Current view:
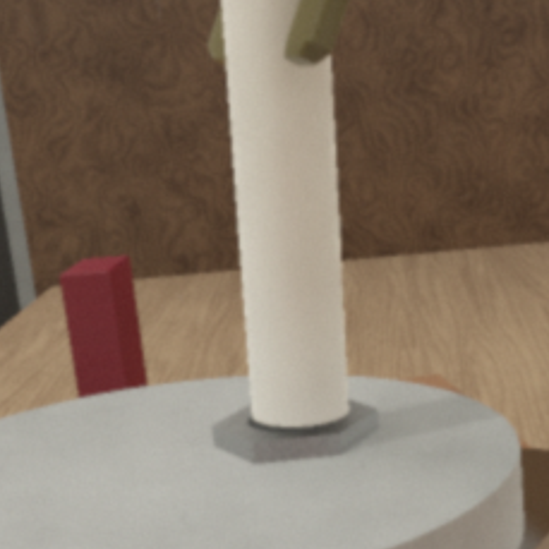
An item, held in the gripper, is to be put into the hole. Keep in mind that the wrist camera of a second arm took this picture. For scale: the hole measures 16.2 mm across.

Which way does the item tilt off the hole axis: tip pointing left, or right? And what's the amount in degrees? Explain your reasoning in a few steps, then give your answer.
Tip at x=300, y=412
50 mm back along its center line: x=281, y=100
If it were straight, that would be at x=267, y=101
The difference has a component of 13.7 px right
At about 6.5 px/mm, that's 13.7 / 6.5 = 2.1 mm
Its rear end leans asin(2.1 / 50) = 2° that way, so its tip points left
Answer: Left, 2 degrees

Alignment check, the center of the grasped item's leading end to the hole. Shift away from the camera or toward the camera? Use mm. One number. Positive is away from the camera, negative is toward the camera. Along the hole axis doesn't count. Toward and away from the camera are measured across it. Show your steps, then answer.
Tip at x=300, y=412, hole at x=294, y=417
Gap along the axis ≈ 2.0 mm
Pushed straight in, it lands at x=301, y=423
Its miss has a component of 7.5 px toward the camera
Scale that way ≈ 1.66 px/mm
Offset = 7.5 / 1.66 = 4.5 mm
Answer: 4.5

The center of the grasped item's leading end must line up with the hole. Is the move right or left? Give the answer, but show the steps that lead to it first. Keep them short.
Tip at x=300, y=412, hole at x=294, y=417
Gap along the axis ≈ 2.0 mm
Pushed straight in, it lands at x=301, y=423
Its miss has a component of 6.3 px right
Scale that way ≈ 5.97 px/mm
Offset = 6.3 / 5.97 = 1.1 mm
Answer: Left

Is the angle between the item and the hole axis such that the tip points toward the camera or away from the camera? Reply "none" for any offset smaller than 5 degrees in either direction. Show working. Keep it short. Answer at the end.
If it were straight, the item would be seen about 74° from end-on
It's seen about 74° from end-on
Its rear end leans 74 - 74 = 0°
Answer: none
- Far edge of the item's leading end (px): x=299, y=399
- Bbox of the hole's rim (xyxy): [247, 403, 342, 431]
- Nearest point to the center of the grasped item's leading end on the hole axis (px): x=293, y=405
